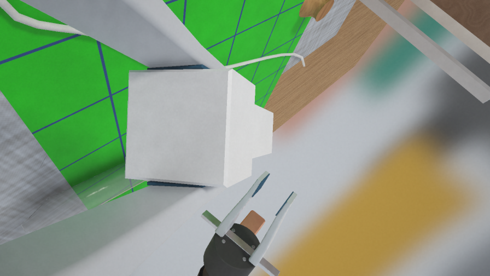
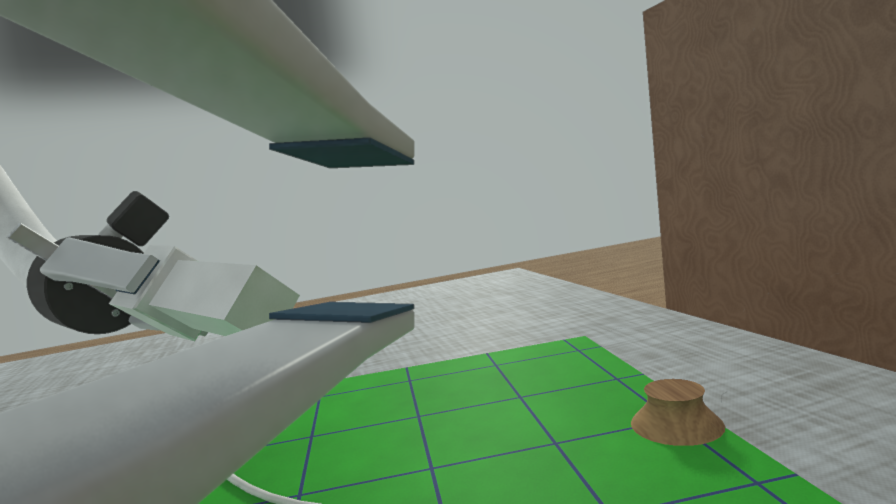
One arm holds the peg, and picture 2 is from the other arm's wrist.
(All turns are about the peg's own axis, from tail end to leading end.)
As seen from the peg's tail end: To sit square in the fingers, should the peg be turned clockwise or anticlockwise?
anticlockwise
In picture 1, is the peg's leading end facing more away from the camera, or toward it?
away
